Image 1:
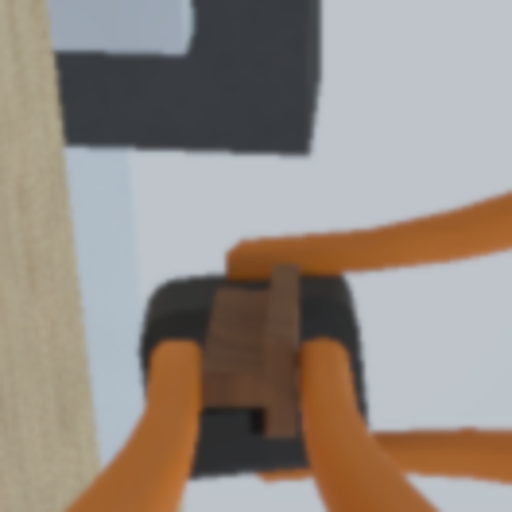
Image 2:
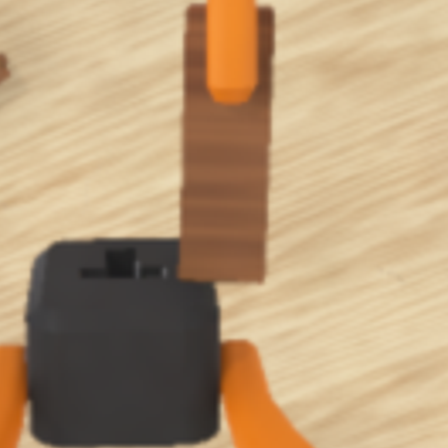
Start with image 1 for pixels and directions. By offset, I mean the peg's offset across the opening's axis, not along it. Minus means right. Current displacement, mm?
-3 mm
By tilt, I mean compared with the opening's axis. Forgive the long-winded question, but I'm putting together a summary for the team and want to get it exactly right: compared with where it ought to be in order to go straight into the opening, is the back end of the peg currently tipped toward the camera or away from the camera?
Toward
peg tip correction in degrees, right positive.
-3
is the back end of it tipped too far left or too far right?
left
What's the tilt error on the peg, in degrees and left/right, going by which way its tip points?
3° right
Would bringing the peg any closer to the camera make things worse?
Yes
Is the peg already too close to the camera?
Yes
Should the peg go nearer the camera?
No
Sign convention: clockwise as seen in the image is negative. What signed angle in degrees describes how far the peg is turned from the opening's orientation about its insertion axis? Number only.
-6
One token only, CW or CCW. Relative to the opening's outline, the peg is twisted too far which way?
CW
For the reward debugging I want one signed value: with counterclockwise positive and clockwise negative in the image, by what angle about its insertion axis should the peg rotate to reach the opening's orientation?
6°
